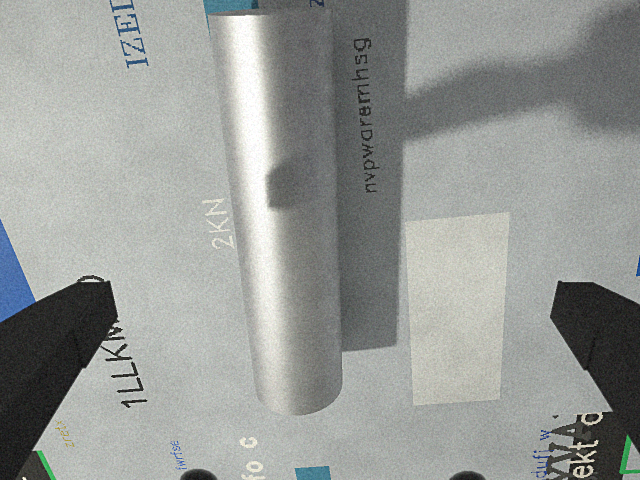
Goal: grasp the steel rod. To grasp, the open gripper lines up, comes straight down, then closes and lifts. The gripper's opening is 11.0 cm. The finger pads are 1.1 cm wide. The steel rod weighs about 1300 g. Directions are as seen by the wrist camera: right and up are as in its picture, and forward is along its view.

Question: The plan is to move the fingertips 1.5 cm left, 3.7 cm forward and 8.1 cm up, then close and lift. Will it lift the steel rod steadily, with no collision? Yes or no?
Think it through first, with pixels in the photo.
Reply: Open fingertips: (112, 34) and (453, 31)
Their height above the table: 1.1 cm
Way in: clear.
The fingers overlap it by 2.6 cm from their tips.
Width at the pads: 3.8 cm
Once gripped, the pads press on it head-on.
Weight: about 1300 g
Center of mass: (287, 229), 6.7 cm horizontally from the middle of where it's gripped
That's more twist than the pads can resist.
Answer: No

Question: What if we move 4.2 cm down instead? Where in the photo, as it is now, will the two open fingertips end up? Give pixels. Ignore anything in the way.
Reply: (114, 464) and (553, 468)

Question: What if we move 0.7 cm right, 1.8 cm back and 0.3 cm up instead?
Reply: (113, 296) and (623, 296)
